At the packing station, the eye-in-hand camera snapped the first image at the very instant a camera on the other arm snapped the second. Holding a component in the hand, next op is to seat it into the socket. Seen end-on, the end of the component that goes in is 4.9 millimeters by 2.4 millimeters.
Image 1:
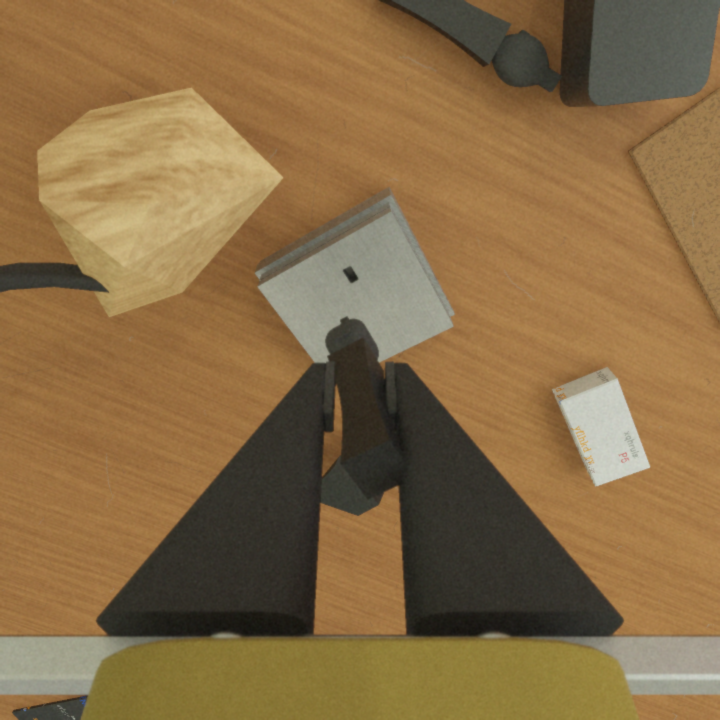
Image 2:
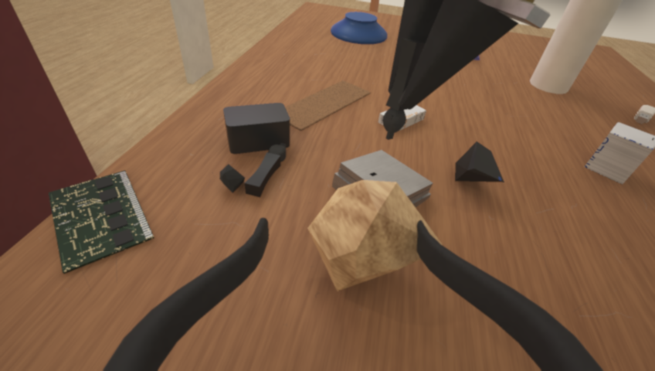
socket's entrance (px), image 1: (350, 274)
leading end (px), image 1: (347, 324)
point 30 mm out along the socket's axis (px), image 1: (352, 320)
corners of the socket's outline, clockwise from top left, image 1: (342, 270), (350, 266), (358, 279), (351, 283)
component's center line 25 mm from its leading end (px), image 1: (357, 372)
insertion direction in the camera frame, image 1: [-0.03, -0.56, 0.83]
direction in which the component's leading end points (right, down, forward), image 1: [-0.12, -0.52, 0.85]
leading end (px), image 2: (389, 138)
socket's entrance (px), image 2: (373, 174)
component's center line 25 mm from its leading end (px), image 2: (399, 100)
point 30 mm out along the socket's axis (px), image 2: (386, 135)
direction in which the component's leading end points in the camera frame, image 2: [-0.15, 0.85, 0.50]
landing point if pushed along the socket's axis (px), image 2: (376, 175)
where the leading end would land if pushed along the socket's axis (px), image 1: (346, 279)
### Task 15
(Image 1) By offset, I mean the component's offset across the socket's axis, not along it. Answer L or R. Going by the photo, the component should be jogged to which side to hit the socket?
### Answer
R
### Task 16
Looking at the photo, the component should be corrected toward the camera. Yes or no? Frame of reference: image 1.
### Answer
Yes
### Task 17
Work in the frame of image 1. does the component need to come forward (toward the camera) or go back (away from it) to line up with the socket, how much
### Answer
forward, 1.6 mm
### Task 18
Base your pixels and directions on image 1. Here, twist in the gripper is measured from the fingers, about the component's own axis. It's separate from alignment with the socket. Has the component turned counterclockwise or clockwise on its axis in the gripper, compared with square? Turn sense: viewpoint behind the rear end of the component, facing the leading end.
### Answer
counterclockwise
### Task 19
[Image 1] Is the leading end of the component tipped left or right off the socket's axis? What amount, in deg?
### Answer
5 deg left
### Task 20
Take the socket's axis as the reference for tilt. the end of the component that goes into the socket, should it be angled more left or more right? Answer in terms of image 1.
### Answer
right
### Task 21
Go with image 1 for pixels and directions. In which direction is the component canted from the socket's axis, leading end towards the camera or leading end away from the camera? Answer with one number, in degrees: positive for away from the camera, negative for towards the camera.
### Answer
2
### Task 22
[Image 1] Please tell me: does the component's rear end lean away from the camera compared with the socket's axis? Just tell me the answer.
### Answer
no
